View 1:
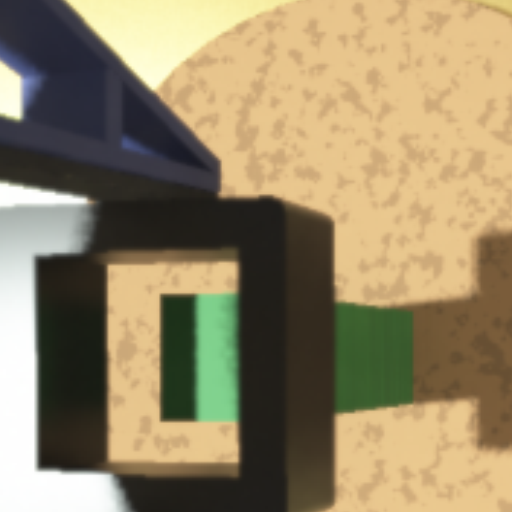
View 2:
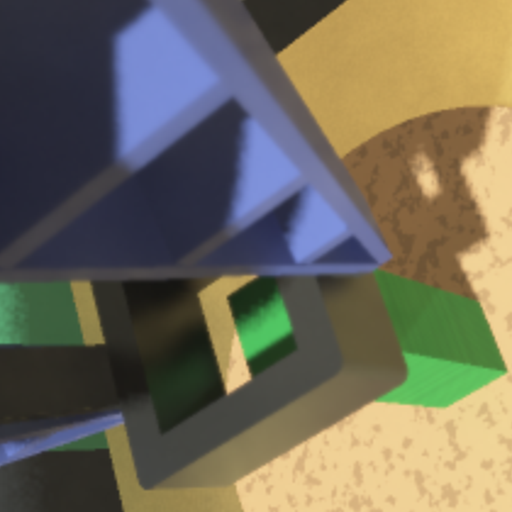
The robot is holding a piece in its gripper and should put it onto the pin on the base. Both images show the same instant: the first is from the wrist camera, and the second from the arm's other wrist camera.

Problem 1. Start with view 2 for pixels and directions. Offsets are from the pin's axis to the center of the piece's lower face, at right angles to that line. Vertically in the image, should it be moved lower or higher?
Higher

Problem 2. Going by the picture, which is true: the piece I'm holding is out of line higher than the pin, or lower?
lower

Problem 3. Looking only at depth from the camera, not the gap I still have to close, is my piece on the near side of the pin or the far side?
It's on the near side.
